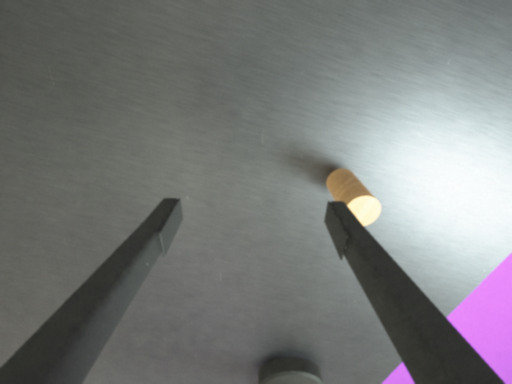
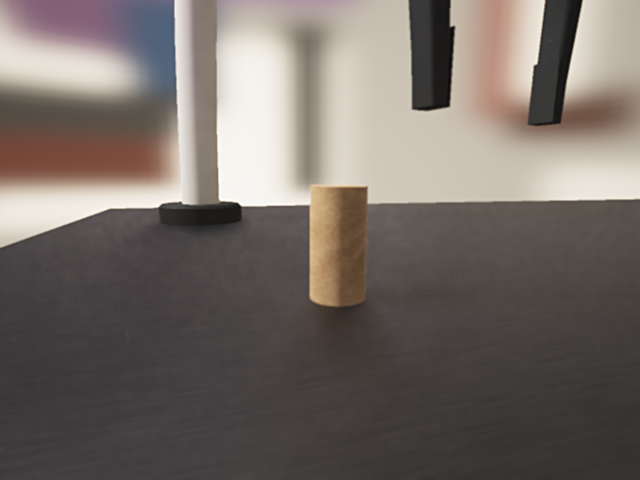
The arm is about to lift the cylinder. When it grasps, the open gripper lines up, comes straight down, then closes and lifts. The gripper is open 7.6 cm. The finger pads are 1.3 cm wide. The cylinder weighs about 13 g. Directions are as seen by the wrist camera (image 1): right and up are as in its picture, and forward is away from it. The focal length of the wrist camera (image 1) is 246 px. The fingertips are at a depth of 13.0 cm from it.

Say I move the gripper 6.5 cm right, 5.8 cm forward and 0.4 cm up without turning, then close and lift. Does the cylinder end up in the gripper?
Yes.

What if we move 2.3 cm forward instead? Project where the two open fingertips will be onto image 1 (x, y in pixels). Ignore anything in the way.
(193, 206) and (315, 208)

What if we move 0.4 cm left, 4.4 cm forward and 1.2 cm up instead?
(194, 187) and (301, 189)

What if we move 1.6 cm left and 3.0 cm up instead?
(151, 151) and (295, 154)

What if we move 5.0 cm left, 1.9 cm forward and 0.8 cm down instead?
(108, 219) and (234, 221)
